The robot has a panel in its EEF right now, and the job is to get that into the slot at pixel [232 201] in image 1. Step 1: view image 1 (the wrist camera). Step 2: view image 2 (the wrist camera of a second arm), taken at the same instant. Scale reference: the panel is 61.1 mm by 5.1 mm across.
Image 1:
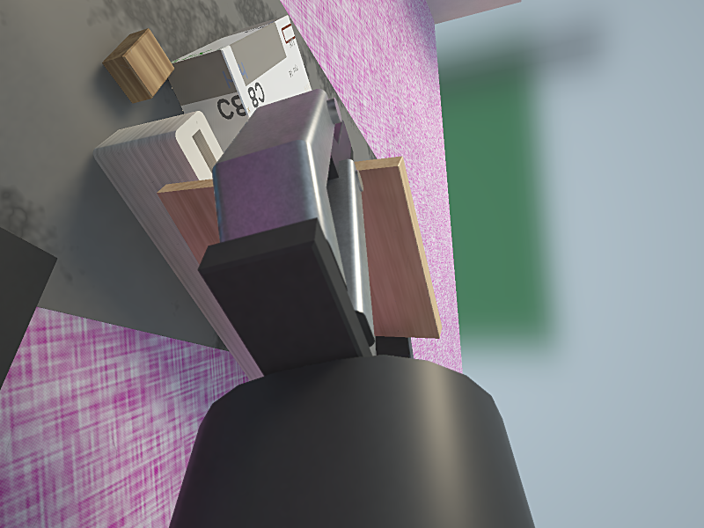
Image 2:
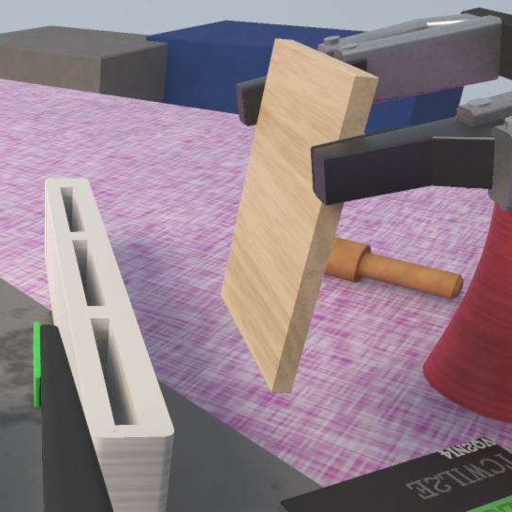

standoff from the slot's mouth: 7.9 mm
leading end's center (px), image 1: (205, 264)
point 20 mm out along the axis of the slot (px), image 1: (274, 195)
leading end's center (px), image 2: (251, 338)
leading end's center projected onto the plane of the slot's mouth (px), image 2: (247, 362)
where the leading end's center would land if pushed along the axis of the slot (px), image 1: (187, 266)
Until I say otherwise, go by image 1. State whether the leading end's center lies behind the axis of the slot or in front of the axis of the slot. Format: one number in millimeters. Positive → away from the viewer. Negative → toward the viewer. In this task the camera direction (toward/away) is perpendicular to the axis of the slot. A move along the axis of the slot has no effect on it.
-33.7
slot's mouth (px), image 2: (111, 365)
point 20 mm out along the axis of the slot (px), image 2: (115, 303)
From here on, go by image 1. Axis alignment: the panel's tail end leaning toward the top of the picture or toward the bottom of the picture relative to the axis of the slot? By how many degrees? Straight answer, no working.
3° down
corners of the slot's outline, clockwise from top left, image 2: (90, 318), (109, 318), (139, 424), (114, 425)
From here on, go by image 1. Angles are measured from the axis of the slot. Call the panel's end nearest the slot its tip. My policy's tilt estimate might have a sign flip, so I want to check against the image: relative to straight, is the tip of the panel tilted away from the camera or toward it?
The tip is tilted away from the camera.
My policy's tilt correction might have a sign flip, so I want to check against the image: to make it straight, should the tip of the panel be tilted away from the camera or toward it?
The tip should be tilted toward the camera.
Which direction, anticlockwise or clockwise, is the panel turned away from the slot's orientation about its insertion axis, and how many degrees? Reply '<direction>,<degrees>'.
clockwise,2
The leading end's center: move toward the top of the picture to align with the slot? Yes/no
yes
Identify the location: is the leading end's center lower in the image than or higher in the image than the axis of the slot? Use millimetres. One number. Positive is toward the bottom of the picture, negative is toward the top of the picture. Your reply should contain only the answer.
22.3
